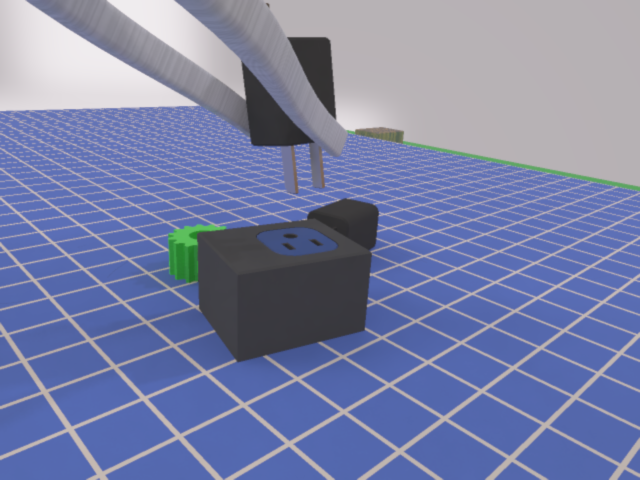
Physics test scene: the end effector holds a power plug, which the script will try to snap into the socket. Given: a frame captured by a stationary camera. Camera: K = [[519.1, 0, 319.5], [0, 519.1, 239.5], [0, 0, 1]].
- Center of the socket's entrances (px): (296, 240)
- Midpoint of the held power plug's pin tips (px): (298, 189)
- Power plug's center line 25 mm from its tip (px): (292, 126)
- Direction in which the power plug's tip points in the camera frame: [0.09, 0.96, 0.25]
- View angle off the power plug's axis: 81 deg
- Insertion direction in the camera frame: [-0.06, 0.94, 0.34]
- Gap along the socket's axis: 21.3 mm
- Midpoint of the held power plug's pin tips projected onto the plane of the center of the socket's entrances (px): (296, 239)
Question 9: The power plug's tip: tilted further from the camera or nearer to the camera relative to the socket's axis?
Nearer
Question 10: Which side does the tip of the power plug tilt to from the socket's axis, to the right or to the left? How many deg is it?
Right, 8 deg
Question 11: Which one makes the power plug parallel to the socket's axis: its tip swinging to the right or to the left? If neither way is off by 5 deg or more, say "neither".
Left
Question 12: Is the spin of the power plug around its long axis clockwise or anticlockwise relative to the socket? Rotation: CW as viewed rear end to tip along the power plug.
Anticlockwise
